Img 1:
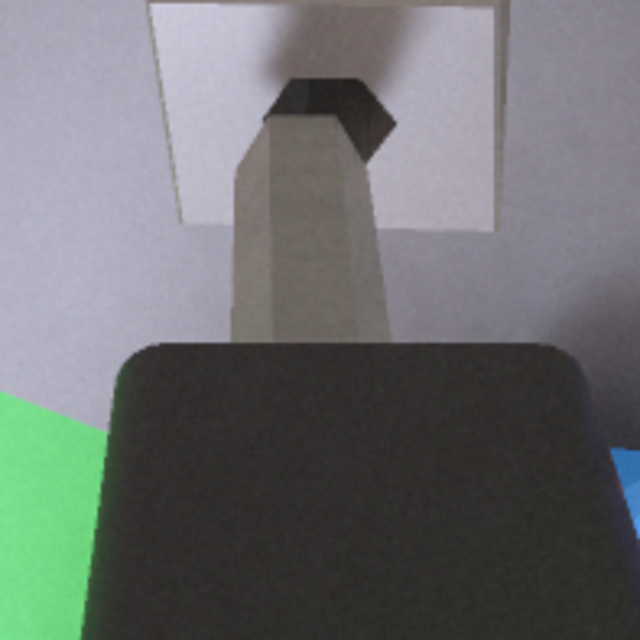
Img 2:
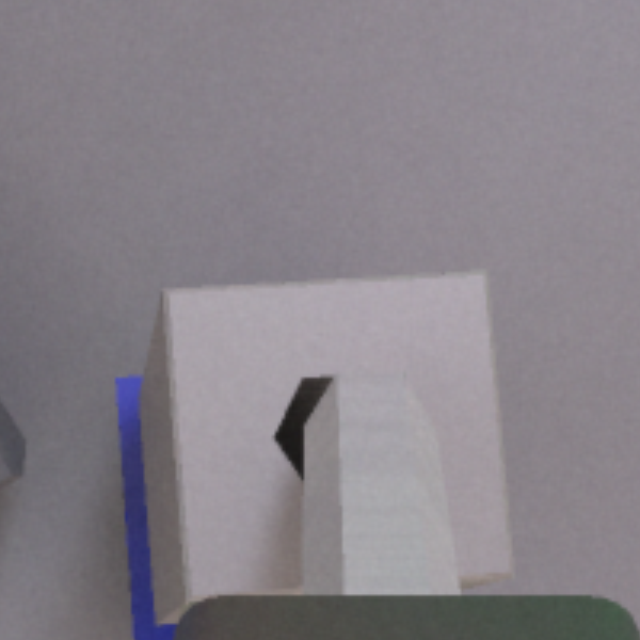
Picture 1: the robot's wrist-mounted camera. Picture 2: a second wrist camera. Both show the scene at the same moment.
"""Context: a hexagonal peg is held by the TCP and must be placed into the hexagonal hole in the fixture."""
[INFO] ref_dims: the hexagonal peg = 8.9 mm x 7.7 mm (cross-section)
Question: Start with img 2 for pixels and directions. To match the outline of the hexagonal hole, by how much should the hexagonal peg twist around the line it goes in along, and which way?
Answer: Anticlockwise, 3.3°.
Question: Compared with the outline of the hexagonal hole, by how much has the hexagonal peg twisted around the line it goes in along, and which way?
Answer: Clockwise, 3.3°.
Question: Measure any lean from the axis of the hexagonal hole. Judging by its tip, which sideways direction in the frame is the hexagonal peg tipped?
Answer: Right
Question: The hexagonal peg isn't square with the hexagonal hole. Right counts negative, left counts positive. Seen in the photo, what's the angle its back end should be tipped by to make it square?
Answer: -5.5°
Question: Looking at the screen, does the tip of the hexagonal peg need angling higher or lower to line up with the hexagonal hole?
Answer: Lower
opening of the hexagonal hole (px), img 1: (329, 122)
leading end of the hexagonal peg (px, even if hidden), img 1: (301, 168)
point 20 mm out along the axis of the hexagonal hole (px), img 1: (301, 349)
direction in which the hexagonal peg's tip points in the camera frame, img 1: [-0.01, -0.37, 0.93]
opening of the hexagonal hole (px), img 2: (339, 433)
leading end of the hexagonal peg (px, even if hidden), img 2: (369, 424)
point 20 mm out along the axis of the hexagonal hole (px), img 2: (379, 396)
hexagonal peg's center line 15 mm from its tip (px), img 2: (375, 506)
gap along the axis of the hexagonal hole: 4 mm
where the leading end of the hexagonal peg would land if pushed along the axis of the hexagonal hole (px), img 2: (361, 431)
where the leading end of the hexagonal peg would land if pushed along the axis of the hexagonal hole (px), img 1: (307, 121)
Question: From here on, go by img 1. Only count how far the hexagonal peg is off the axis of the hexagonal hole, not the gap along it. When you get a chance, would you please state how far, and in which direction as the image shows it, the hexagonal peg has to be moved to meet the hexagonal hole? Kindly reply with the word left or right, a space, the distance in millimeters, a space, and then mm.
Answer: right 1 mm
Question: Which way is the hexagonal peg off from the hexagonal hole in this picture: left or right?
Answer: left
